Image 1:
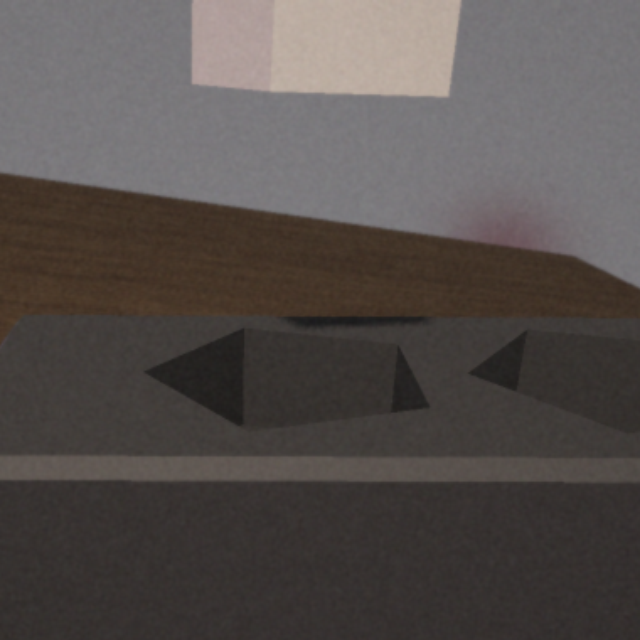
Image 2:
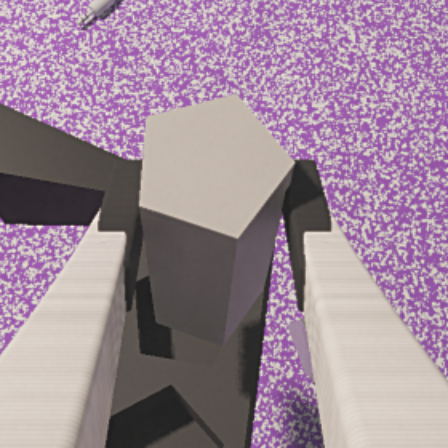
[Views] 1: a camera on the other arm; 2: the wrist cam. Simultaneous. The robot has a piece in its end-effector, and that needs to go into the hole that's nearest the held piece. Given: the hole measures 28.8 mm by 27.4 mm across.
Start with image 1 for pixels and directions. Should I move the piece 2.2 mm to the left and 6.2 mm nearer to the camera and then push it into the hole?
No. Swing the piece's rear end 2 degrees nearer to the camera, pivoting on its tip. Turn it 9 degrees anticlockwise, as seen from its rear end. Then make that move, and slide it straight in.
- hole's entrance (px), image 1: [292, 372]
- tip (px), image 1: [328, 89]
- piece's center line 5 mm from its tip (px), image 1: [332, 27]
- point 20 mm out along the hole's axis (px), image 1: [300, 162]
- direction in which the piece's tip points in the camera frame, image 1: [-0.03, 0.89, 0.46]
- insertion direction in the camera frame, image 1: [-0.01, 0.87, 0.49]
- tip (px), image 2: [205, 288]
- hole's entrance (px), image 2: [185, 309]
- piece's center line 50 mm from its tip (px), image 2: [209, 189]
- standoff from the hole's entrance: 25.5 mm
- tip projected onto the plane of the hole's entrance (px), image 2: [206, 324]
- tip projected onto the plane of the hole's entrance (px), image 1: [314, 352]
